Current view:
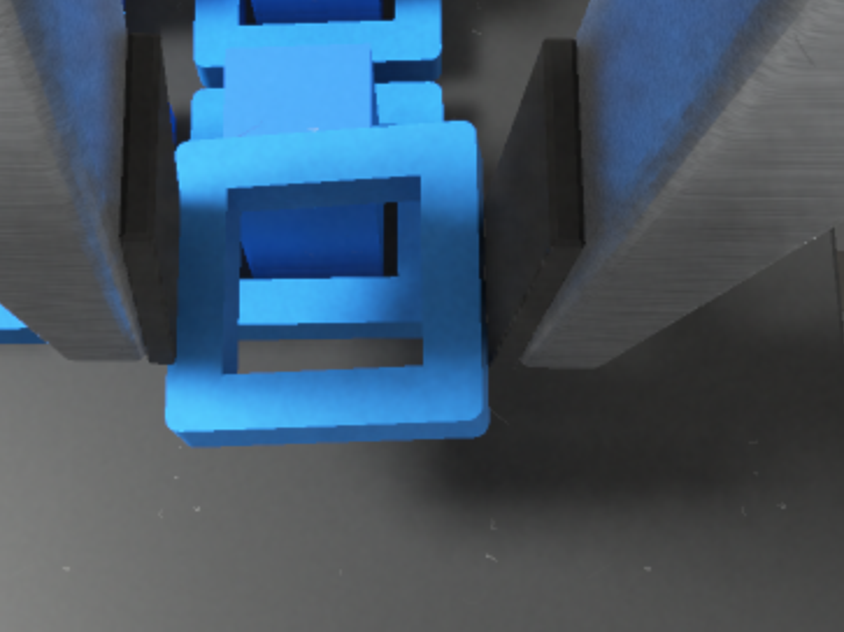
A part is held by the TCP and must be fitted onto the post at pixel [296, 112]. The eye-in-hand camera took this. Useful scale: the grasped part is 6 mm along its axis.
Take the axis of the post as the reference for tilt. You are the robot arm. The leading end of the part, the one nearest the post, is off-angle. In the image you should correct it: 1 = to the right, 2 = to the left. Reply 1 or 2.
2
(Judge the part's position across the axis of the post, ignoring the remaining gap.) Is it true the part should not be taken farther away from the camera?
No
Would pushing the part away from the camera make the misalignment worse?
No
